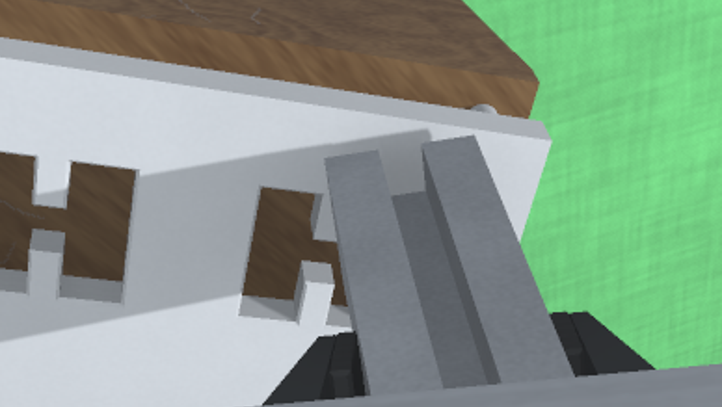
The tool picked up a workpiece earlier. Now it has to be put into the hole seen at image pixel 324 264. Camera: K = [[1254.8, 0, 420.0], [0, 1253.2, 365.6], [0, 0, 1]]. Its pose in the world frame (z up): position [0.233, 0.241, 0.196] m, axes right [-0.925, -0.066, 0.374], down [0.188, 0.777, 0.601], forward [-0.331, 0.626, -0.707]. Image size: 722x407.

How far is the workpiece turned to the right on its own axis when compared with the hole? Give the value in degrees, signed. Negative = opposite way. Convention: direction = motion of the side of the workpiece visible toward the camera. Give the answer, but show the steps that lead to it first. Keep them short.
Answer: Across its tip, its midline runs from (341, 218) to (470, 198)
Matched to the hole, that would run from (341, 199) to (468, 216)
So it's rolled about 19° to the left
Answer: -19

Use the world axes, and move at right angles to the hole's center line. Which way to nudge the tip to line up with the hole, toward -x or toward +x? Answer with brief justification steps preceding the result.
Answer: Move to the right ≈ -12.8 mm, along [-0.95, -0.22, 0.22]
Move away from the viewer ≈ 7.8 mm, along [-0.21, 0.97, 0.09]
x: -12.8 × -0.95 + 7.8 × -0.21 = 10.5 mm
Answer: +x

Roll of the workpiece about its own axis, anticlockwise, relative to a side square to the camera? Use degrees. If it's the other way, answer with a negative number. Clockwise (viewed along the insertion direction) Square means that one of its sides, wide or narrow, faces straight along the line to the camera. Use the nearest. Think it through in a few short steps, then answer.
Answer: Across its tip, its midline runs from (341, 218) to (470, 198)
Square to the camera, that would run from (342, 226) to (468, 189)
So it's rolled about 8° clockwise
Answer: -8

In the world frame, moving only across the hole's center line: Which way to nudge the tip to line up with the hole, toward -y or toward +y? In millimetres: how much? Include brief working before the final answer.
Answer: Move to the right ≈ -12.8 mm, along [-0.95, -0.22, 0.22]
Move away from the viewer ≈ 7.8 mm, along [-0.21, 0.97, 0.09]
y: -12.8 × -0.22 + 7.8 × 0.97 = 10.4 mm
Answer: +y, 10.4 mm

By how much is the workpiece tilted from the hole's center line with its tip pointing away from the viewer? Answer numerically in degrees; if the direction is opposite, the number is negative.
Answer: 0

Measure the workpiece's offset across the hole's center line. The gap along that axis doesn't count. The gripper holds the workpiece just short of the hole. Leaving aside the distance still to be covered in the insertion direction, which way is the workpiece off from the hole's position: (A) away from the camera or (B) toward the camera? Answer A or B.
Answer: B

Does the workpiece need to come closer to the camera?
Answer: No.

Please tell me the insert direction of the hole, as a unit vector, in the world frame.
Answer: [-0.23, 0.04, -0.97]

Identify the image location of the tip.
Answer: (405, 208)

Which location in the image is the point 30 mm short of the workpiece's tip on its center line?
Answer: (442, 334)

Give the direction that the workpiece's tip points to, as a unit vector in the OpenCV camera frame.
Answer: [-0.15, -0.59, 0.79]

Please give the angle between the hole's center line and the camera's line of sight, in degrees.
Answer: 32 degrees

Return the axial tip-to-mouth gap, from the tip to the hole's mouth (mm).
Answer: 3.1 mm

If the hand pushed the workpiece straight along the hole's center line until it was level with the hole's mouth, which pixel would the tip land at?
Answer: (402, 197)
